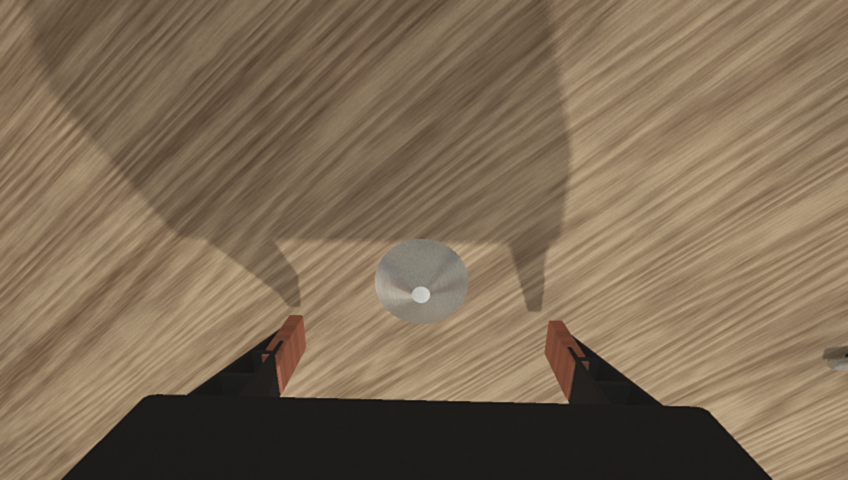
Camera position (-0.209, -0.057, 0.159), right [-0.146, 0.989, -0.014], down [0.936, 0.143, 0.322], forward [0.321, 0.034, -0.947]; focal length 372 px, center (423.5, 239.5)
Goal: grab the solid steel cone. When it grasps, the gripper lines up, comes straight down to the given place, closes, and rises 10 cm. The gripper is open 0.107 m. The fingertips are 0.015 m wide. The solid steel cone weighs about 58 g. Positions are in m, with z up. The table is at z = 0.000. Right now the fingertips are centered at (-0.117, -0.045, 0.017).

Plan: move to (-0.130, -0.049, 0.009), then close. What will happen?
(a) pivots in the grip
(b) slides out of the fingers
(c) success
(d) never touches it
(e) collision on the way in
b

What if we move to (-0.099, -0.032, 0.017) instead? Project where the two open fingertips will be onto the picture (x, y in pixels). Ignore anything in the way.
(330, 369) and (562, 374)

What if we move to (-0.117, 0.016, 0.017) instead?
(440, 350) and (679, 355)

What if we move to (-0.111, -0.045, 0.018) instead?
(303, 345) and (542, 350)

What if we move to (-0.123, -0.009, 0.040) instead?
(380, 366) and (659, 372)
